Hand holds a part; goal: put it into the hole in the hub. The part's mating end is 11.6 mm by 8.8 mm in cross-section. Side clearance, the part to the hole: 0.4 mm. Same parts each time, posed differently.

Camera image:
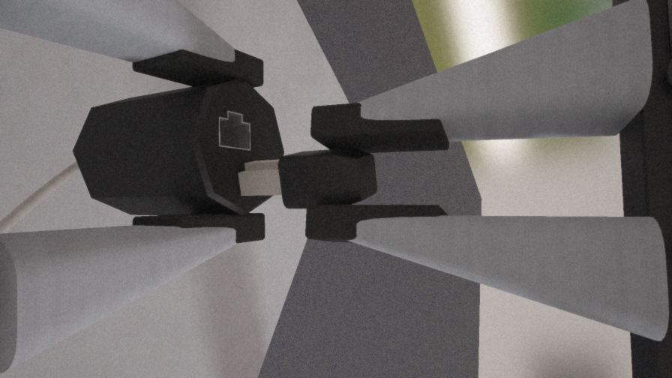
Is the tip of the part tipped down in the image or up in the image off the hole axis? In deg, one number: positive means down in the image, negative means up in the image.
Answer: 0.0

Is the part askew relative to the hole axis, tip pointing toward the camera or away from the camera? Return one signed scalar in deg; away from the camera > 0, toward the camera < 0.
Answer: 0.0

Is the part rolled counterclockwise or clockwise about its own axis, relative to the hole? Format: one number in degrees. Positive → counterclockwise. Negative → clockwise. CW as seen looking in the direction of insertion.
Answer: 11.9

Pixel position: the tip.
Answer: (251, 180)

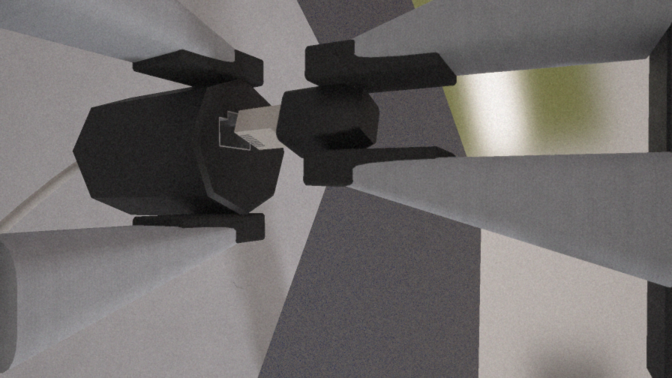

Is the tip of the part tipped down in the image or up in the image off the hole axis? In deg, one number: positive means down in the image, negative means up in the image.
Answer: 0.4

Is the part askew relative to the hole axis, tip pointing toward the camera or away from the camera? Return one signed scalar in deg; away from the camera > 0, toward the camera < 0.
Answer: -1.0

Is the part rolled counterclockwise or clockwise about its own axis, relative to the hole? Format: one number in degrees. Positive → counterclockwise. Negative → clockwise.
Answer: -18.8

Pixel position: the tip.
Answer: (248, 130)

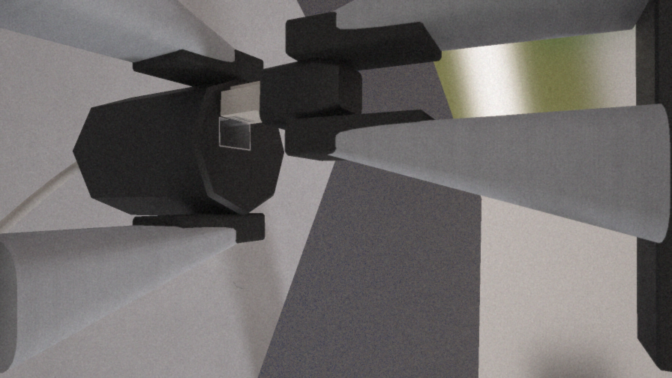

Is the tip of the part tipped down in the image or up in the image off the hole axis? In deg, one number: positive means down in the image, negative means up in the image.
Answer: 1.0

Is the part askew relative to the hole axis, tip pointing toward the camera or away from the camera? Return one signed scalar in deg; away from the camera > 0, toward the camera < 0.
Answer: 3.5

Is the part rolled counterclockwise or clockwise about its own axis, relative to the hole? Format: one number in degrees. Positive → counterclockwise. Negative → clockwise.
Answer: -3.0

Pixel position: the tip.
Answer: (235, 108)

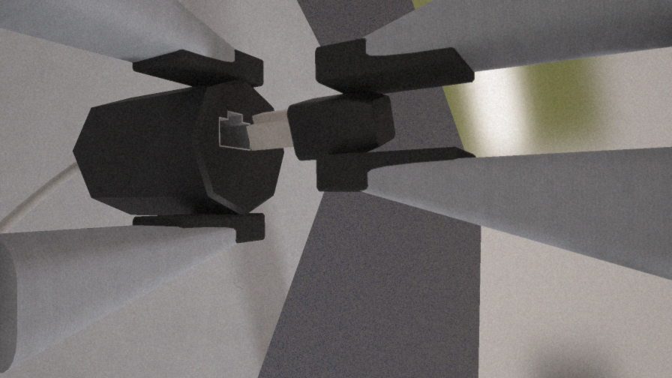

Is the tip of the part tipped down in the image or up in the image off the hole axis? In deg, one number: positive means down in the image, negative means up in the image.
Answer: 0.6

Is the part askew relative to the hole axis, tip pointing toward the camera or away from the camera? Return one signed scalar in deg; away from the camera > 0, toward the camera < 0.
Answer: 2.5

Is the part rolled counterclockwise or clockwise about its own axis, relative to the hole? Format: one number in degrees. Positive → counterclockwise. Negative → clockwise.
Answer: 19.3

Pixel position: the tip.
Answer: (261, 133)

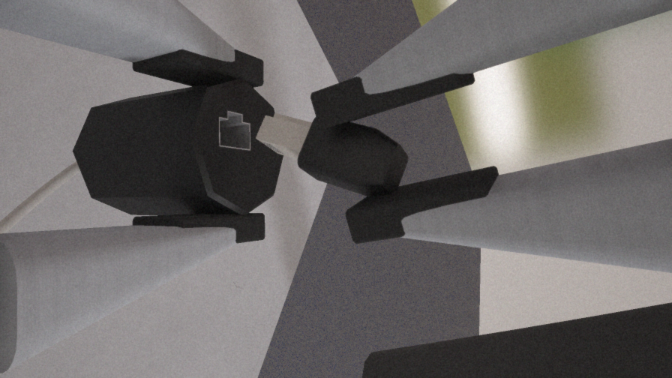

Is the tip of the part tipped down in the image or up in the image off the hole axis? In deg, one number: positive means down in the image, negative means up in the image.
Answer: -17.3

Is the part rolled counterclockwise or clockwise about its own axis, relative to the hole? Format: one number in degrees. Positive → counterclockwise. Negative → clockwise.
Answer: -15.6

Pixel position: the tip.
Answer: (271, 134)
